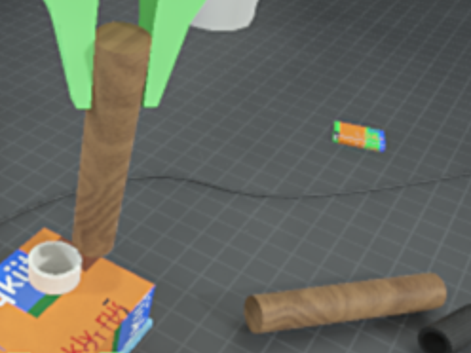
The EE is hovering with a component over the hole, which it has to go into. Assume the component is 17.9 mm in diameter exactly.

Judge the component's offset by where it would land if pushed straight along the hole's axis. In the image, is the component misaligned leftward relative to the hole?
No
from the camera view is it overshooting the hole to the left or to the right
to the right
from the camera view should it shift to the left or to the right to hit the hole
to the left
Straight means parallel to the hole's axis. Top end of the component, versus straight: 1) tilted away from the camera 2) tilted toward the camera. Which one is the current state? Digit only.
2
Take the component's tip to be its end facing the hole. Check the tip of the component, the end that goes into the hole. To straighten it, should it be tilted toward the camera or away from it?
Toward the camera
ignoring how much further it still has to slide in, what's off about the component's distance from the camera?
it's too far
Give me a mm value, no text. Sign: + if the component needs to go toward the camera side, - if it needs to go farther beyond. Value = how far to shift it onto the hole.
2.9
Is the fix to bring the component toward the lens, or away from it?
Toward the lens, 2.9 mm.
